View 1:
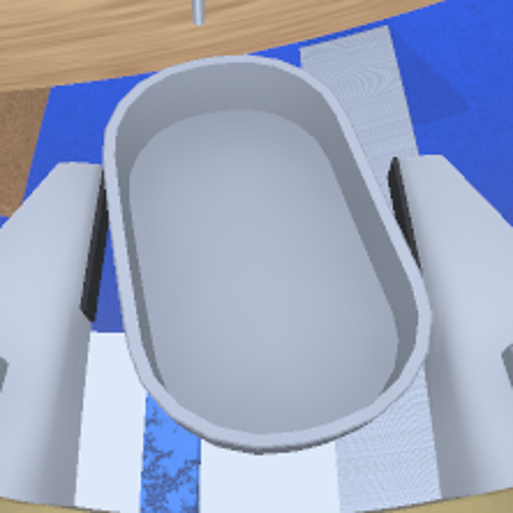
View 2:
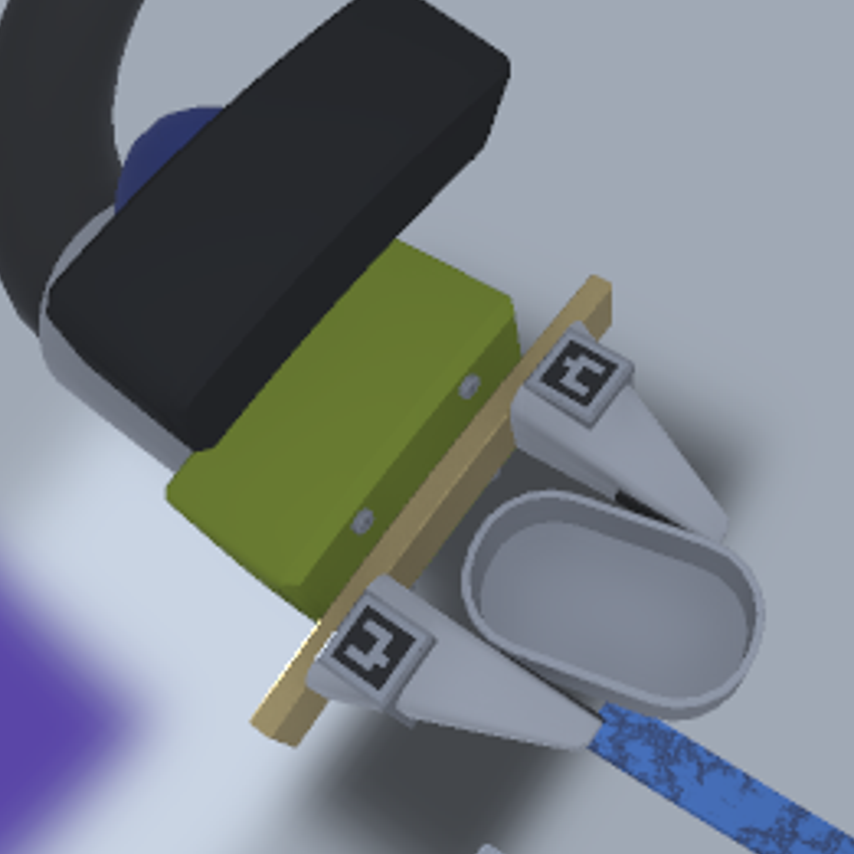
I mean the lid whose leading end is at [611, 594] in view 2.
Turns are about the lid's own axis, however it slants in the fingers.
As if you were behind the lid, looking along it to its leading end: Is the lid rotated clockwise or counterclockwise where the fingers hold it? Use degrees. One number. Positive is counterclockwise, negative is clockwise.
-12.6

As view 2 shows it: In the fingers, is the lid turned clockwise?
No

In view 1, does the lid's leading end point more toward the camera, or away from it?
Toward
